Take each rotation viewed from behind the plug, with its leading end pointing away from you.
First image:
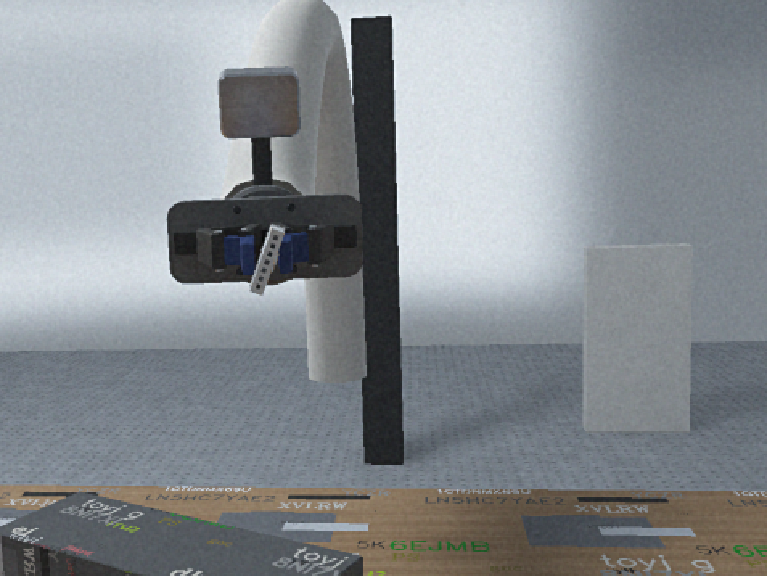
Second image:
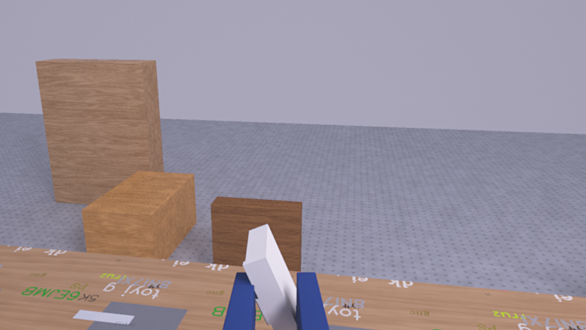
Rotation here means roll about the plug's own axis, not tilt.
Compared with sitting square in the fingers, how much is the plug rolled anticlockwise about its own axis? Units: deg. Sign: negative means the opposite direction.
21.9
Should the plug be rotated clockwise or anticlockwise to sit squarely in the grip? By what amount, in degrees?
Clockwise, 21.9°
